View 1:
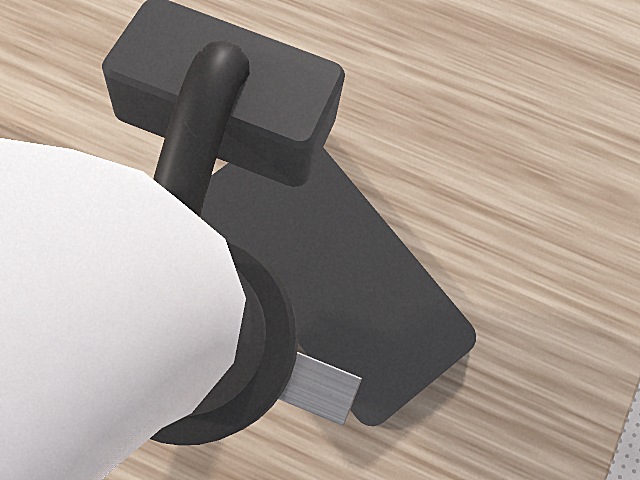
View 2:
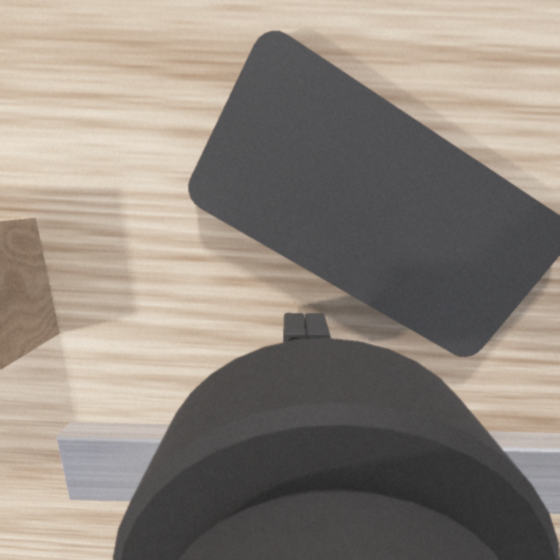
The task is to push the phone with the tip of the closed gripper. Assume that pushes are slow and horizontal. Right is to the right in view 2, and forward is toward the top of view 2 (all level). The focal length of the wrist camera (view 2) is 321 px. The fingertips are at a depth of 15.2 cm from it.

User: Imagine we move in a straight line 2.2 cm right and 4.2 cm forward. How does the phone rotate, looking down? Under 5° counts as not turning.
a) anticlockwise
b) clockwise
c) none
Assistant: c
